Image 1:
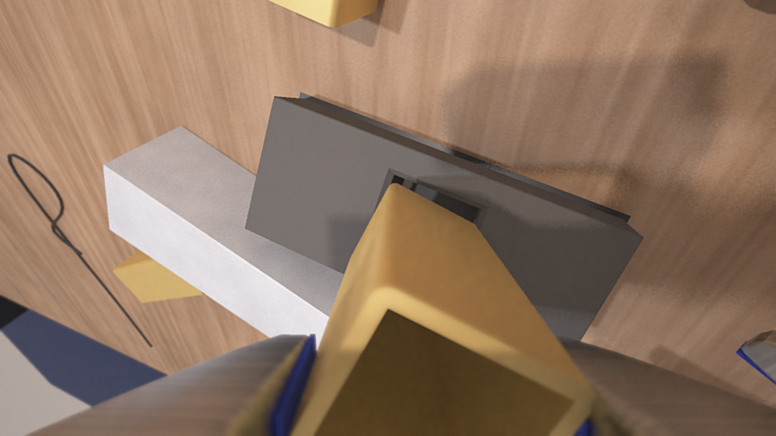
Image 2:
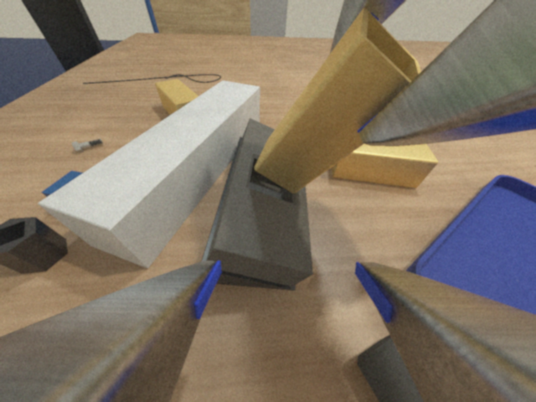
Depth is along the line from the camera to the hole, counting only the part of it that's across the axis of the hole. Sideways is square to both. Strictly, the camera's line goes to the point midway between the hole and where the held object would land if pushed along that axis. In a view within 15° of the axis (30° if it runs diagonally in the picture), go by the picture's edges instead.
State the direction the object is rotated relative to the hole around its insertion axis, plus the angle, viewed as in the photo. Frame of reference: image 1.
clockwise, 8°
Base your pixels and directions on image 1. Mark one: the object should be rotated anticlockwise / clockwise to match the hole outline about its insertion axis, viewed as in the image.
anticlockwise
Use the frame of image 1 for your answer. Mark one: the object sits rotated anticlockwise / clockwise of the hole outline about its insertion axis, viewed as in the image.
clockwise
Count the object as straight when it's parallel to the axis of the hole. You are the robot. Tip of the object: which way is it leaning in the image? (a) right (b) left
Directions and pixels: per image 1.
b
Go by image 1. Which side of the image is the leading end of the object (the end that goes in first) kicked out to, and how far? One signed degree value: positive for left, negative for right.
14°
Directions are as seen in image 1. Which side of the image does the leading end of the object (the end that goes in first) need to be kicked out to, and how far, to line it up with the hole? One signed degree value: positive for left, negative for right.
-14°
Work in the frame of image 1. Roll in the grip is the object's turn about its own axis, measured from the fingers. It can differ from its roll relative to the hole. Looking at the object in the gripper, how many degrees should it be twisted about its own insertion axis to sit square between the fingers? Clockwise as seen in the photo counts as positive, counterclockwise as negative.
-29°
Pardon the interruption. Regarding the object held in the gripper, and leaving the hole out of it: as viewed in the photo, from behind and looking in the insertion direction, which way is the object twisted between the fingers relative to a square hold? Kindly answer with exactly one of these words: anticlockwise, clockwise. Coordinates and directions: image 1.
clockwise
